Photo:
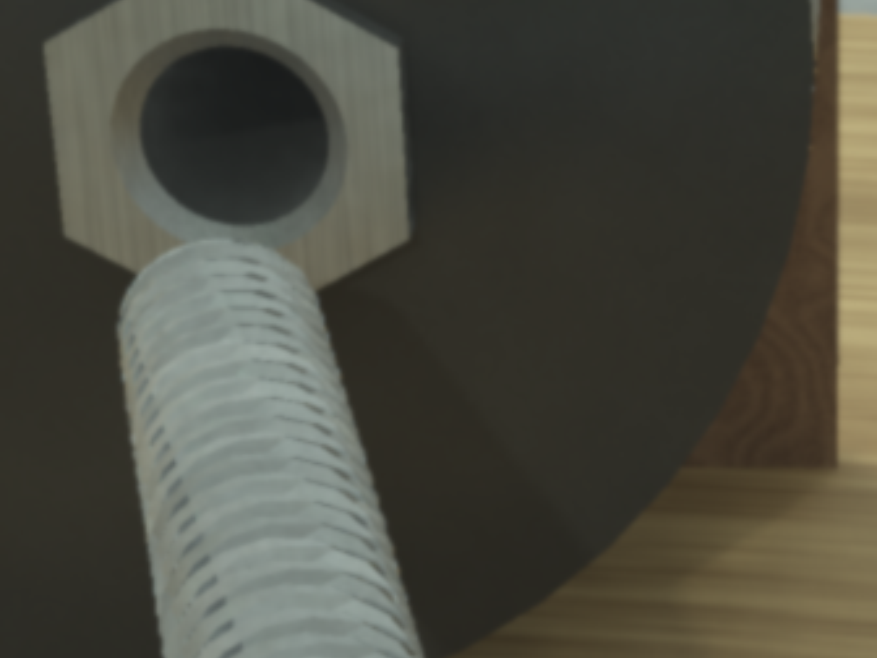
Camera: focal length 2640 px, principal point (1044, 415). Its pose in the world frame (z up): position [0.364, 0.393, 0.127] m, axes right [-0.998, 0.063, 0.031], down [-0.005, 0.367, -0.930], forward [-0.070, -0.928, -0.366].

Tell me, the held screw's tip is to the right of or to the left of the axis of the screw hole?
right
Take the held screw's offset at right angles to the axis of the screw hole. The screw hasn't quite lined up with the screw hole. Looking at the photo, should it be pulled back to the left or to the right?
It should be pulled back to the left.
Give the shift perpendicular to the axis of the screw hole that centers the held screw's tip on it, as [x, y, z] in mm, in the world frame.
[4.1, 0.0, 7.9]
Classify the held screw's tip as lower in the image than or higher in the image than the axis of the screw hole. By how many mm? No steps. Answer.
lower, 8 mm
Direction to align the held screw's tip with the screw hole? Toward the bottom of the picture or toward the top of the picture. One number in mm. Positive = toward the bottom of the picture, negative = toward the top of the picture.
-8
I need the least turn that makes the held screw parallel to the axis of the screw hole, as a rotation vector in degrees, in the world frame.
[7, 0, -17]
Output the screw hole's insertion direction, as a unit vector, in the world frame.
[0.00, -1.00, 0.00]
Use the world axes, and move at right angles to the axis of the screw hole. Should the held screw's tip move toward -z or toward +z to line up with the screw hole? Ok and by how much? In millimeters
+z, 8 mm
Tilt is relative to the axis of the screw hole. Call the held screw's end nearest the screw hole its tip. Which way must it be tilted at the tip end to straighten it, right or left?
right
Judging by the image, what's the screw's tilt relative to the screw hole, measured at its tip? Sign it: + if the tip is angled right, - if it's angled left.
-17°
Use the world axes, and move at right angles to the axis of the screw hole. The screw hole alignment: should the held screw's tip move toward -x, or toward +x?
+x
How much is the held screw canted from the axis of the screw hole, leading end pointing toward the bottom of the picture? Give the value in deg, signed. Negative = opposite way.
-8
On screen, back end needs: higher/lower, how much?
Higher, 8°
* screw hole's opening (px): (229, 143)
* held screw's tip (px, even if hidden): (219, 323)
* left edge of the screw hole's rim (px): (134, 144)
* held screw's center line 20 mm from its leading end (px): (245, 440)
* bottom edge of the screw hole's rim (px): (240, 232)
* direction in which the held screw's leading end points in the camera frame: [-0.35, -0.46, 0.81]
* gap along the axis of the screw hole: 25 mm
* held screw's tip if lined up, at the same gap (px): (158, 229)
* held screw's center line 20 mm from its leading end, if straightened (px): (157, 414)
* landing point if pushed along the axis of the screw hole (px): (283, 229)
